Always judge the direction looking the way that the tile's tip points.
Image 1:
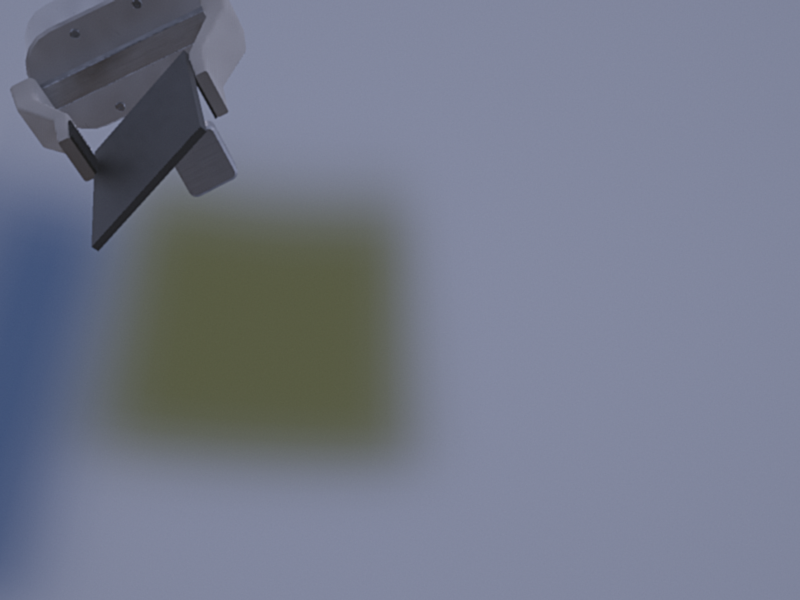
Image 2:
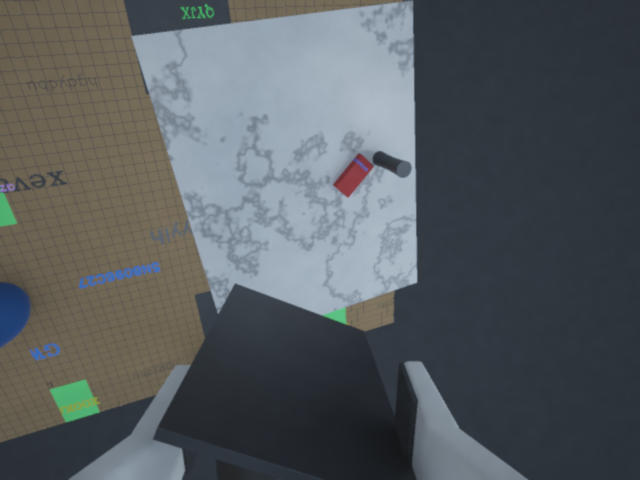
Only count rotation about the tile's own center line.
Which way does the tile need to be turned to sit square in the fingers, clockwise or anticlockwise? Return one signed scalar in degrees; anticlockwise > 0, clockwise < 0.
23
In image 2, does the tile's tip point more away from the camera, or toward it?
away
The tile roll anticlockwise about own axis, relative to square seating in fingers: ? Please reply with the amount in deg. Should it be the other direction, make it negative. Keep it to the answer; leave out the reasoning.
-23
